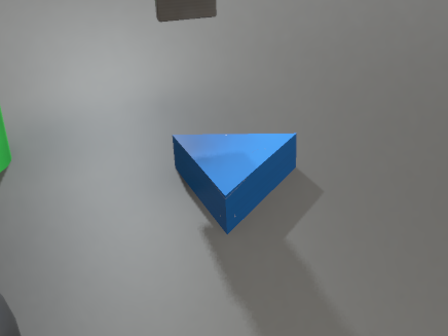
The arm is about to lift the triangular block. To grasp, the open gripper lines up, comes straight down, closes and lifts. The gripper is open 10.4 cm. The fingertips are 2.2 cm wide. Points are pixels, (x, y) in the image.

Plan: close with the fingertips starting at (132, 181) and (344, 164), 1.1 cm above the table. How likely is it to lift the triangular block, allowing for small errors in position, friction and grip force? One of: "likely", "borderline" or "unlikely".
borderline
